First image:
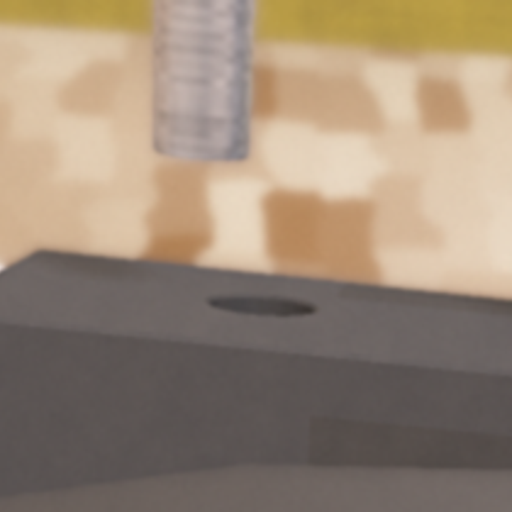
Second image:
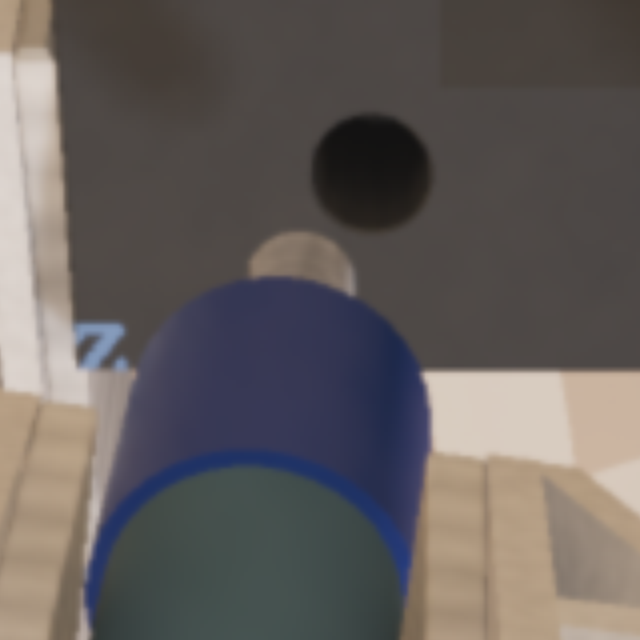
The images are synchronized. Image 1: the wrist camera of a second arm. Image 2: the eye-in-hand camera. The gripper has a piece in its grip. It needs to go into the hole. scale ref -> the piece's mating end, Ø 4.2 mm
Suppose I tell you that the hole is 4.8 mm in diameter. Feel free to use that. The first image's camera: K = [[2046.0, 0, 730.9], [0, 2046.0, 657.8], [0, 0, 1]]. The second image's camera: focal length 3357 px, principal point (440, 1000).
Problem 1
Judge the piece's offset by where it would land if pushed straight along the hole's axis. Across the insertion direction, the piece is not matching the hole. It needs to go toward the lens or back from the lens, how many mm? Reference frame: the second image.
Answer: Toward the lens, 2 mm.
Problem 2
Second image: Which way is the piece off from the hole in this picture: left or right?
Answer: left
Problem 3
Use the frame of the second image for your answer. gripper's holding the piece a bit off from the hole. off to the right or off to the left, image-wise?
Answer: to the left
